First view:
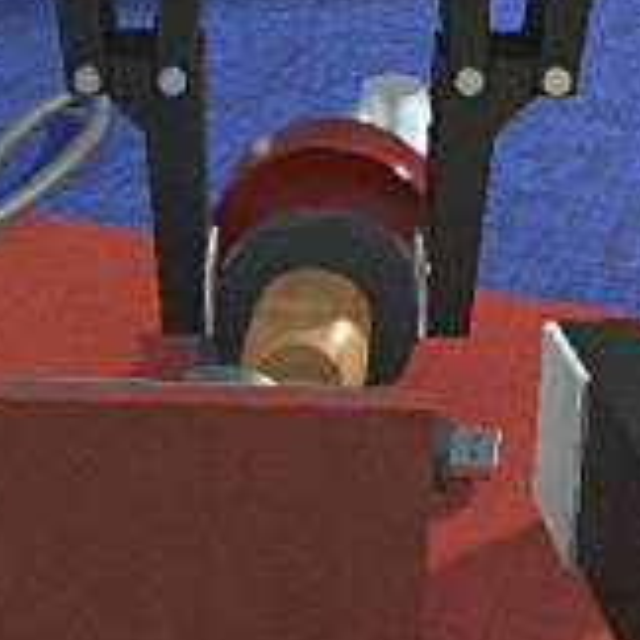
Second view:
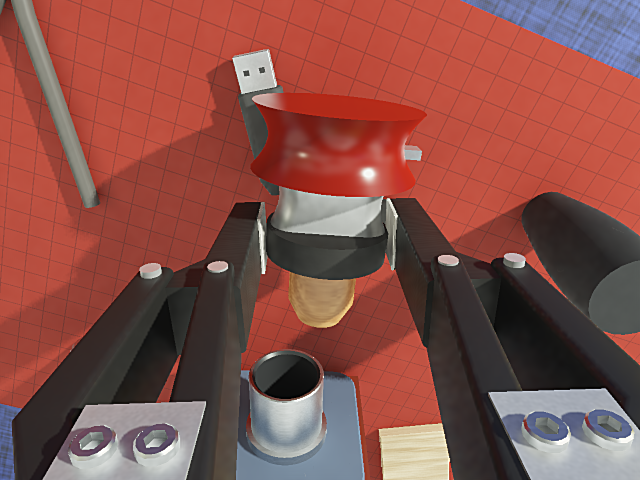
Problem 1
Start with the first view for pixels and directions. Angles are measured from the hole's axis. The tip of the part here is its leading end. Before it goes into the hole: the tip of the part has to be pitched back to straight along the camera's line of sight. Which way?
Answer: Away from the lens

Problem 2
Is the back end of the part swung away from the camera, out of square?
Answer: Yes

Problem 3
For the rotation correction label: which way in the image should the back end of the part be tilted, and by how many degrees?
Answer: Left, 4°

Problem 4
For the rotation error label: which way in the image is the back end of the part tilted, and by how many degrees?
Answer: Right, 4°

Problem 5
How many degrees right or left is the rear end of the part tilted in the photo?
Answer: 4° right.

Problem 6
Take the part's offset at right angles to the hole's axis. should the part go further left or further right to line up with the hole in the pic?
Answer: further left

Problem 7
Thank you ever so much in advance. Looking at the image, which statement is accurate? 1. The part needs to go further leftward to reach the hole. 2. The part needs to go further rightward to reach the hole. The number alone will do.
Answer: 1

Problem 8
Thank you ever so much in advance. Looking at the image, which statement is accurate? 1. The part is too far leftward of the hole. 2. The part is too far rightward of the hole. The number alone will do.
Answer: 2

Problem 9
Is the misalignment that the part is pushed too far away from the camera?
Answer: Yes

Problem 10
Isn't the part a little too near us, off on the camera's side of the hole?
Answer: No
